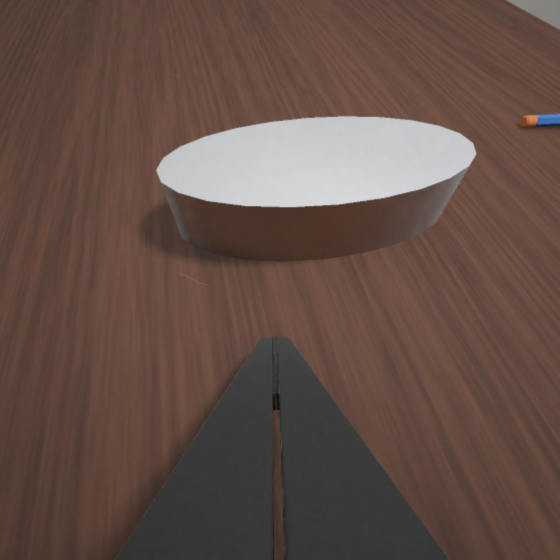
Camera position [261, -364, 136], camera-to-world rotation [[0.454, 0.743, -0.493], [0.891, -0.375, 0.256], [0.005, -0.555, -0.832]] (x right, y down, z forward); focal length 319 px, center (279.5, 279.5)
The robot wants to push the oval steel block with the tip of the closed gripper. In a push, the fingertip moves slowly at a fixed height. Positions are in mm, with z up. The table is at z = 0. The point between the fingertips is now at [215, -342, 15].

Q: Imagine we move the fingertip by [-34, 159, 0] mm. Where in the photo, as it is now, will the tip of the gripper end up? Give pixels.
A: [491, 178]

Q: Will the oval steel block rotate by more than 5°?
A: No.

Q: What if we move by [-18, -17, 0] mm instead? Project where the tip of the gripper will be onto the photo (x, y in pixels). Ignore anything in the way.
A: [219, 324]
